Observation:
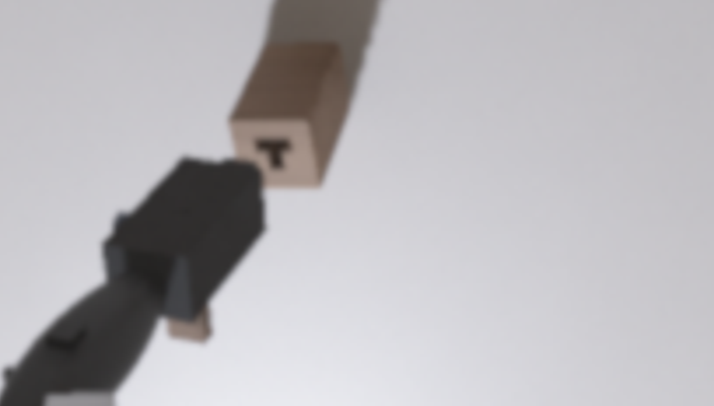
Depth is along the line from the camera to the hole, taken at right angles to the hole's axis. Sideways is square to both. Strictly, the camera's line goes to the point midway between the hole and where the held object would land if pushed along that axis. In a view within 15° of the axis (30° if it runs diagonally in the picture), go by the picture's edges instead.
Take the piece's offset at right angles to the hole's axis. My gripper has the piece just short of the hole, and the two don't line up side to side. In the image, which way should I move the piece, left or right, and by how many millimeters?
Right, 2.9 mm
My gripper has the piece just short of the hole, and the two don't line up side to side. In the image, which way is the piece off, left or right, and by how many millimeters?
Left, 2.9 mm
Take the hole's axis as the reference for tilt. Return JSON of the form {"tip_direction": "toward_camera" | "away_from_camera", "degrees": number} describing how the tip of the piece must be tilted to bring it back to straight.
{"tip_direction": "toward_camera", "degrees": 3}
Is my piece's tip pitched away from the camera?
Yes.
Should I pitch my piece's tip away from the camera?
No.
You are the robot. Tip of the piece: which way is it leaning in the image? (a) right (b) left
a
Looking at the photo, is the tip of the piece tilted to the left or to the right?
To the right.
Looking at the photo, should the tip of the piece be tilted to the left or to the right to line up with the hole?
To the left.
